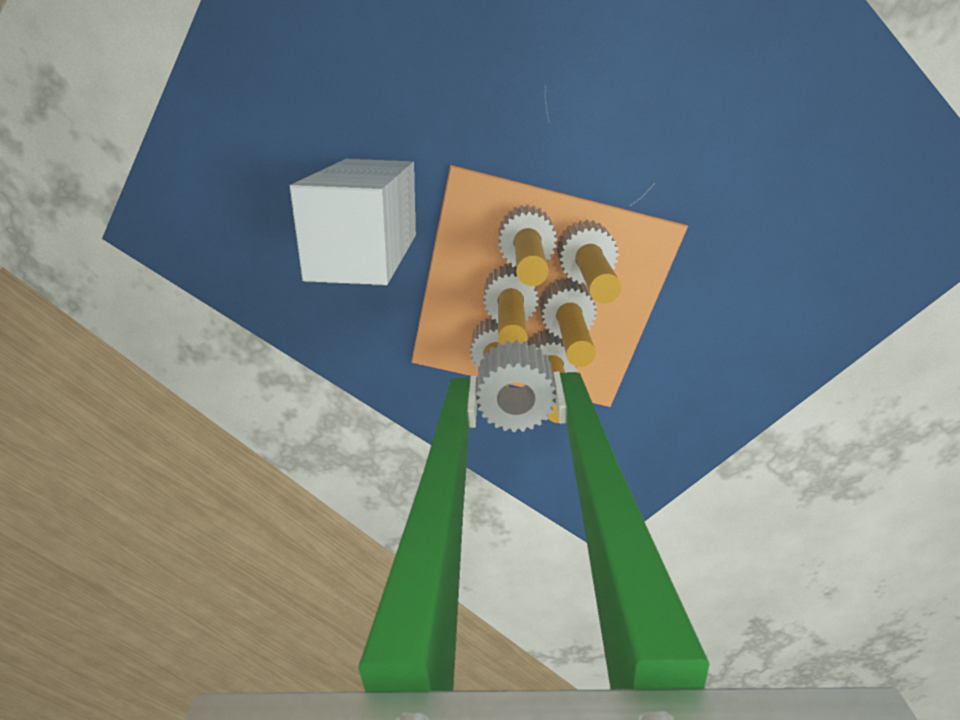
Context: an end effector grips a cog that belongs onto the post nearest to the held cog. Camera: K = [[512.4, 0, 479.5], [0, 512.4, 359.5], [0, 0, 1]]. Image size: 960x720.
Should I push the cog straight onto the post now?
Yes. It's lined up and straight, so guide it straight on.
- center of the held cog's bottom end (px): (514, 372)
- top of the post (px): (512, 338)
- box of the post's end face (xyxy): [497, 324, 527, 351]
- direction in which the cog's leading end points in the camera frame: [0.03, -0.47, 0.88]
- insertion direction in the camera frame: [0.04, -0.47, 0.88]
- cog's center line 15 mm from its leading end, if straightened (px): (515, 395)
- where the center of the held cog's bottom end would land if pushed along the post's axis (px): (513, 338)
